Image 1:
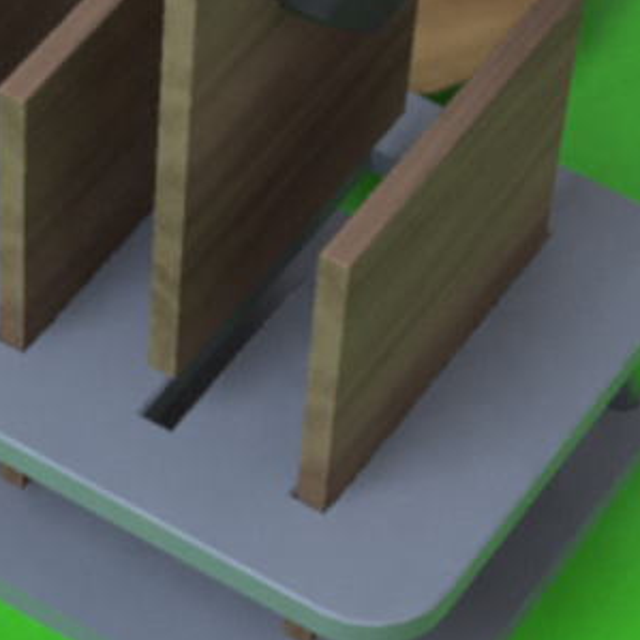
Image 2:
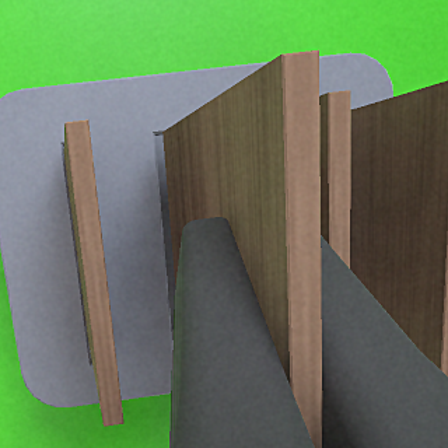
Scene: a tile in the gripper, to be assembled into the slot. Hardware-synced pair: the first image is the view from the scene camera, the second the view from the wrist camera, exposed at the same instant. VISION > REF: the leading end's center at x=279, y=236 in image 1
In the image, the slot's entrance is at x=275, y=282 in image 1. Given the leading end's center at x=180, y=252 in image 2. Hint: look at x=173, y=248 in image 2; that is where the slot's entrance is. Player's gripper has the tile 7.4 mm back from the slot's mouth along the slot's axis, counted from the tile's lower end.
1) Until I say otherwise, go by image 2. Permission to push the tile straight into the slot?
Yes. It's lined up and straight, so guide it straight in.
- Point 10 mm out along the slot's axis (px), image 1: x=280, y=221
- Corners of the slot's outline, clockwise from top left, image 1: x=372, y=145, x=401, y=159, x=171, y=428, x=141, y=412
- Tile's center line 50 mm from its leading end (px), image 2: x=261, y=290
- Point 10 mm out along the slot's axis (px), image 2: x=182, y=252
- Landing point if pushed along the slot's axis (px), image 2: x=173, y=249
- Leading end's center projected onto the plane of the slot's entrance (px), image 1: x=275, y=281
